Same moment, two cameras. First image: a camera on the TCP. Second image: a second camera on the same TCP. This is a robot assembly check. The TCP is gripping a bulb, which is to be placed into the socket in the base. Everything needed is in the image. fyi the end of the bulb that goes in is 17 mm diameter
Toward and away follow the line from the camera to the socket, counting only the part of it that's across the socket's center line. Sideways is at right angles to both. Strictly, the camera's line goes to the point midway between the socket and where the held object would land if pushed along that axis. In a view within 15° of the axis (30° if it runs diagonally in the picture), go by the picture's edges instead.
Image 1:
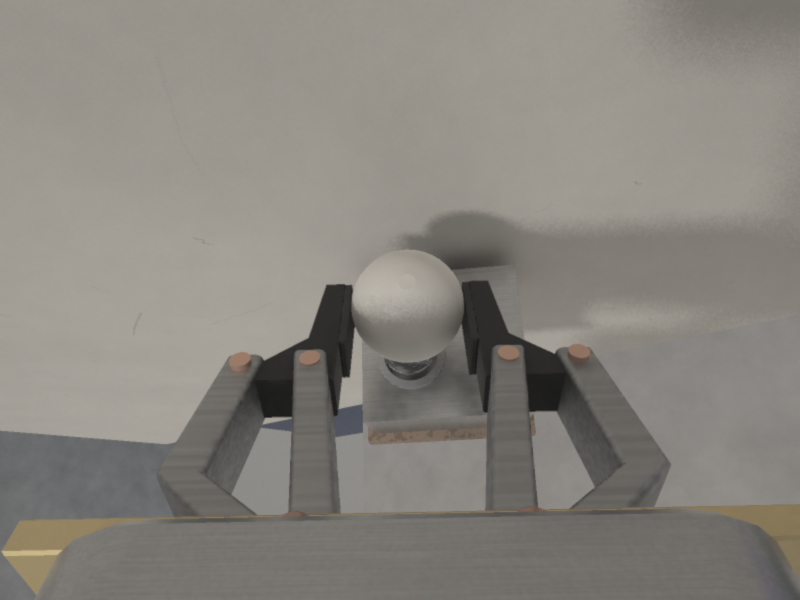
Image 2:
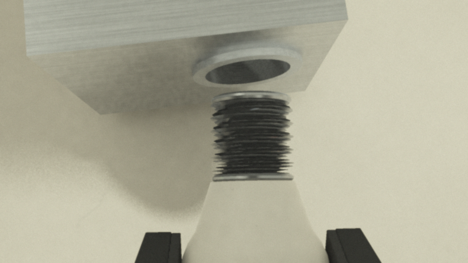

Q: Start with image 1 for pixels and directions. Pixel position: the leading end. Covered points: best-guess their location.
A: [408, 350]

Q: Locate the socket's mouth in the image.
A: [410, 354]

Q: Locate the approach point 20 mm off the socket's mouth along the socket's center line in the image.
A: [403, 335]

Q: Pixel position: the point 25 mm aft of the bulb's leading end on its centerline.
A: [408, 321]

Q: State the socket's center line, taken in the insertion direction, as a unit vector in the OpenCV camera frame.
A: [0.12, 0.36, 0.92]

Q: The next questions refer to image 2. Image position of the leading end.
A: [251, 97]

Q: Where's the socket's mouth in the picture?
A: [247, 72]

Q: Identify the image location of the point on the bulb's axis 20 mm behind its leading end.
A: [253, 196]

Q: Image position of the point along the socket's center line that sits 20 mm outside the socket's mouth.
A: [260, 168]

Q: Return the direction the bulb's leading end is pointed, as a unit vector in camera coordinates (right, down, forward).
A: [-0.02, -0.99, 0.12]

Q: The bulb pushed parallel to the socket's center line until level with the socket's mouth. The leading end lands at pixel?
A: [247, 72]

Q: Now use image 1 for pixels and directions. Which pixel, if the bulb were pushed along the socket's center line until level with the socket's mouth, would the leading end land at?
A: [410, 354]

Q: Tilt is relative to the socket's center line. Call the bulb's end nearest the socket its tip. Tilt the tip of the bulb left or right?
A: Right
